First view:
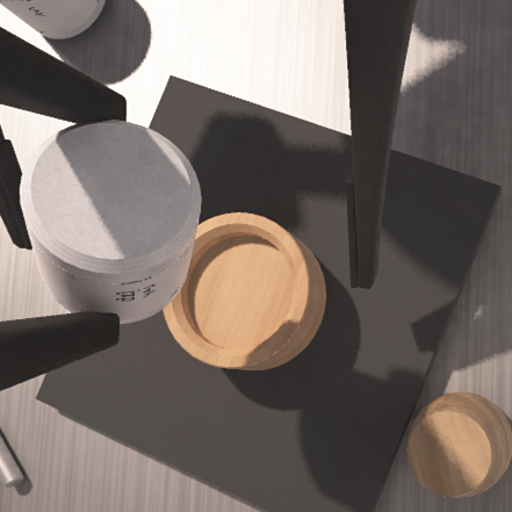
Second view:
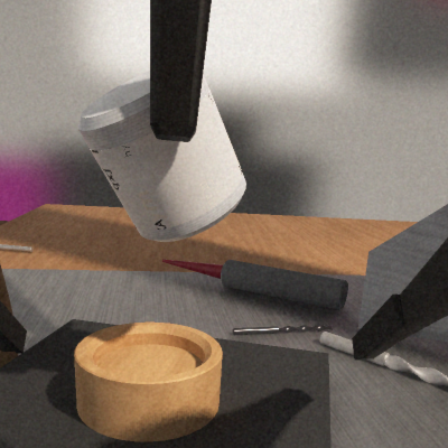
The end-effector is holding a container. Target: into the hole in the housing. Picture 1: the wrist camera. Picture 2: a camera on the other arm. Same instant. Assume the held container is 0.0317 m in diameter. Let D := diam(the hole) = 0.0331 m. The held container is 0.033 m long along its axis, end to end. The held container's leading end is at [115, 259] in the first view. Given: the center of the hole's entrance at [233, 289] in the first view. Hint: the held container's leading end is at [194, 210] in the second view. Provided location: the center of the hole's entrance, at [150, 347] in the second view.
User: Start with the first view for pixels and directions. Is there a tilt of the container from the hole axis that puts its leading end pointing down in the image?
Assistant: yes
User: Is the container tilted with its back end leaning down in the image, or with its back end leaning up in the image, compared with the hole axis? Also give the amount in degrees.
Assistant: 21° up
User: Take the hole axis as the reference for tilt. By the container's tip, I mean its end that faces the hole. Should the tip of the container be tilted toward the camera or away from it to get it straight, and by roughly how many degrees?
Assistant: Toward the camera, 24°
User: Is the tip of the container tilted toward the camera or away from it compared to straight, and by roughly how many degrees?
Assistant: Away from the camera, 24°
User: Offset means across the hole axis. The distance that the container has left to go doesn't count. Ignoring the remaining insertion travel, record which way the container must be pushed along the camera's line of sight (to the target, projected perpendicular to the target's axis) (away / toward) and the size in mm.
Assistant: Toward, 11.3 mm
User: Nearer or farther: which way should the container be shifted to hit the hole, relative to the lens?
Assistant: Nearer
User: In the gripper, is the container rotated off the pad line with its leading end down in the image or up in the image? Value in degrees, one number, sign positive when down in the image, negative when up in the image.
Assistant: 25
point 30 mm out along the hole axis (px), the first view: [185, 271]
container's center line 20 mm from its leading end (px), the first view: [114, 220]
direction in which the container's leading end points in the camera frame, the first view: [-0.29, 0.32, 0.90]
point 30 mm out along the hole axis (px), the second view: [150, 248]
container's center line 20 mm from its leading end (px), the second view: [160, 142]
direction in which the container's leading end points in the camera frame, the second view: [0.38, 0.72, 0.58]
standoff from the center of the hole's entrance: 41.0 mm
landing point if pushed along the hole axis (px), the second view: [188, 348]
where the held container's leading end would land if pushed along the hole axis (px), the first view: [194, 286]
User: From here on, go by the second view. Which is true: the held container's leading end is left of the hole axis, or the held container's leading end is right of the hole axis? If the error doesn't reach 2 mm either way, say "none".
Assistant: right
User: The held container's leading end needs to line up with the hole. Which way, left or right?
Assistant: left
